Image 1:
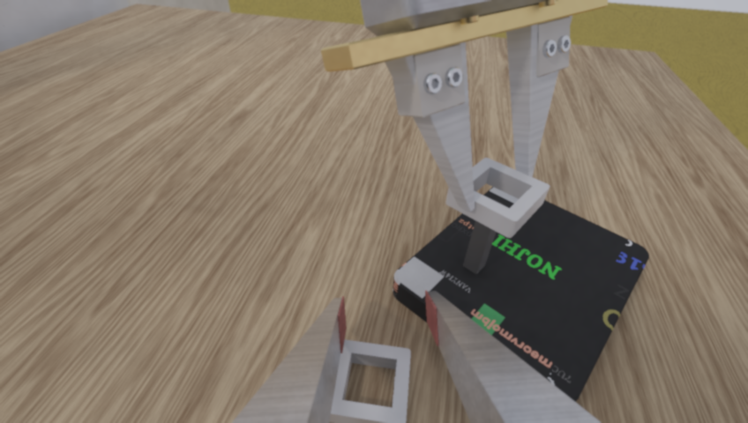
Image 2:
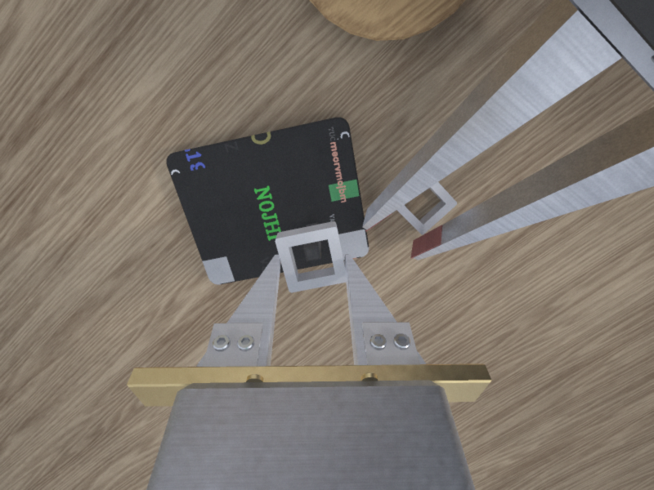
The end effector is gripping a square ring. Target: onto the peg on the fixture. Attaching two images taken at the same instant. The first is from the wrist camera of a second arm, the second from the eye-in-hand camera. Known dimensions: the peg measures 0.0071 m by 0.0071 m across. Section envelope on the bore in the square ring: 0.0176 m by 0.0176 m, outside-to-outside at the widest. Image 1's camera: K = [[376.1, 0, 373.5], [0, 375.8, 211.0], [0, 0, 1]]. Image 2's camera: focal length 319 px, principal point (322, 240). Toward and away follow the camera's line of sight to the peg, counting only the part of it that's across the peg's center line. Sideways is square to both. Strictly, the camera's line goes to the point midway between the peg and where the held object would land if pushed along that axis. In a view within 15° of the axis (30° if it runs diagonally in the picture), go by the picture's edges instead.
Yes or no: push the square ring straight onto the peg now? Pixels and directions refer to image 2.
Yes. It's lined up and straight, so guide it straight on.

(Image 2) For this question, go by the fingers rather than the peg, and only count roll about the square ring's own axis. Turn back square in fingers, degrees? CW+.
+12°

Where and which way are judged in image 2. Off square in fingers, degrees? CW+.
-12°
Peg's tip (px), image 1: (493, 203)
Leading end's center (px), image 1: (494, 203)
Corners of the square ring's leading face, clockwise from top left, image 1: (444, 203), (481, 173), (544, 202), (509, 239)
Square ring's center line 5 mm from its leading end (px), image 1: (497, 193)
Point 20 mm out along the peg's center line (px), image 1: (506, 160)
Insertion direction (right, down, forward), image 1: [-0.02, 0.74, 0.67]
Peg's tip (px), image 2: (312, 254)
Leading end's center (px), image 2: (312, 253)
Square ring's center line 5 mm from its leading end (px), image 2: (312, 258)
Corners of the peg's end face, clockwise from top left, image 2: (306, 250), (316, 248), (318, 258), (308, 260)
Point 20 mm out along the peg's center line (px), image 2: (312, 273)
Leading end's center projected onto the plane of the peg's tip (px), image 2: (312, 253)
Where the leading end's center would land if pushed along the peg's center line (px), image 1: (494, 203)
